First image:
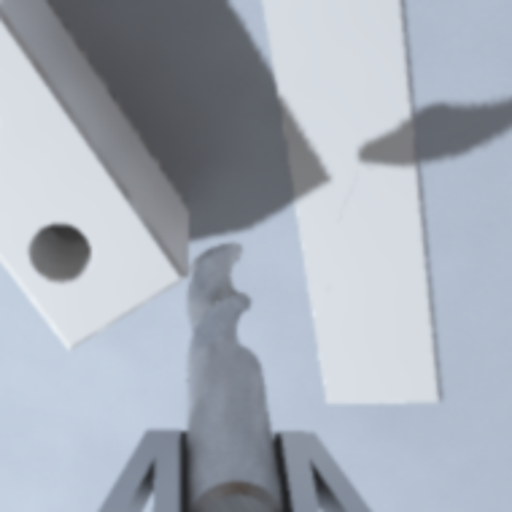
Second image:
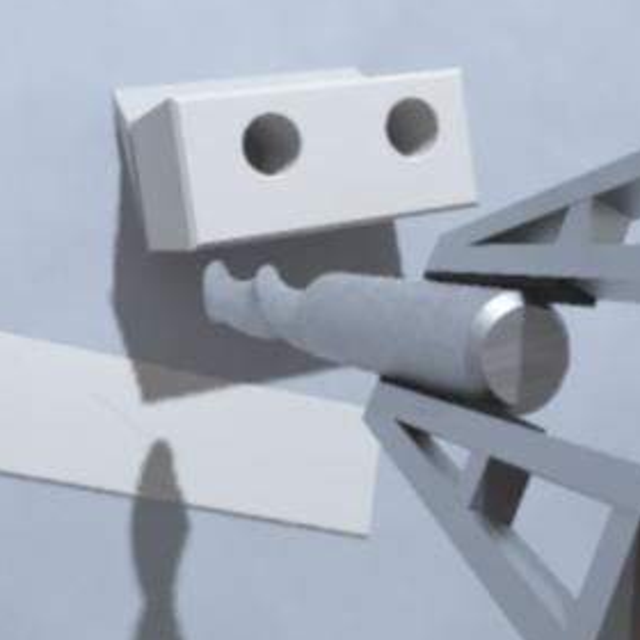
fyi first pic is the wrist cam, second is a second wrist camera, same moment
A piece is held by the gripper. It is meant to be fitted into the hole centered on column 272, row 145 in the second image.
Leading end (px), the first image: [216, 260]
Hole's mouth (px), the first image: [61, 253]
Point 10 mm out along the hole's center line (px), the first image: [56, 269]
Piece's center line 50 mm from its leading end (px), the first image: [223, 352]
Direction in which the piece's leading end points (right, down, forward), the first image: [-0.04, -0.42, 0.91]
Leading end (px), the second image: [217, 291]
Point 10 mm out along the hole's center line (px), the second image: [287, 140]
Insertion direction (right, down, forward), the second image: [-0.36, 0.01, 0.93]
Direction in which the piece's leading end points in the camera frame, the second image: [-0.39, 0.00, 0.92]
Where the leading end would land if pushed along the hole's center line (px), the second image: [210, 290]
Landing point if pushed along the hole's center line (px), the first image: [215, 250]
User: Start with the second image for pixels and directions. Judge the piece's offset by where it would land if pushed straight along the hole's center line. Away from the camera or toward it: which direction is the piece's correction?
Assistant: Away from the camera.
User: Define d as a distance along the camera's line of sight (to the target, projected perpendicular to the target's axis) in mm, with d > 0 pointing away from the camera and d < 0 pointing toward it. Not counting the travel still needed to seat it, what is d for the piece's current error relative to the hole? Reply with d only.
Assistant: -15.8
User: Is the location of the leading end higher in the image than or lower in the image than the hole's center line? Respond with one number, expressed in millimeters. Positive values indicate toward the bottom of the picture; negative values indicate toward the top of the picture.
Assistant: 27.8
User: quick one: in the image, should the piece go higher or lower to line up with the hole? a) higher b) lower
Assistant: a
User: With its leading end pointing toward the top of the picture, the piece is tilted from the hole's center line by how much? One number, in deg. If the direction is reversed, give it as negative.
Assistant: 1
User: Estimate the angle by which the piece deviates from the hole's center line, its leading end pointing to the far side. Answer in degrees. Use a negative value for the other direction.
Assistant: -2
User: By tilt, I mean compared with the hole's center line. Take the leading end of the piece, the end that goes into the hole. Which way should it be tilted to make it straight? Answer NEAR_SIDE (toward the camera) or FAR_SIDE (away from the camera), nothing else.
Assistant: FAR_SIDE
